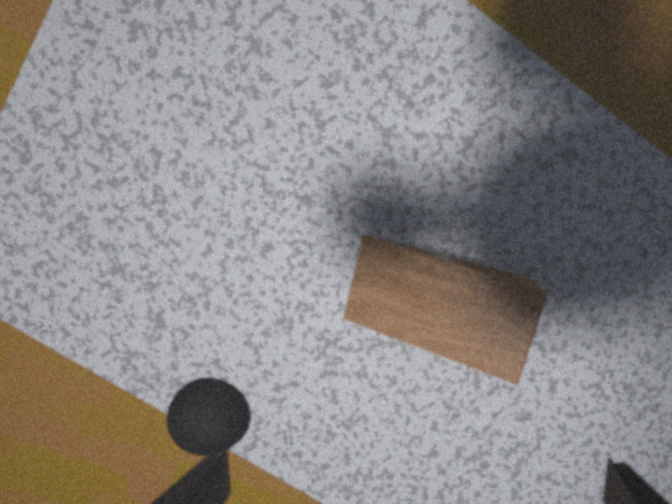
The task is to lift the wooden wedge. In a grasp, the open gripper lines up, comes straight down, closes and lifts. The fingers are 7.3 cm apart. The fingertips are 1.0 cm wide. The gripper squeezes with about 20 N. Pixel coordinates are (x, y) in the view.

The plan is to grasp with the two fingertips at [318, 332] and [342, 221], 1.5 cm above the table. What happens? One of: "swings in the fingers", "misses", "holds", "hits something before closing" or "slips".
misses
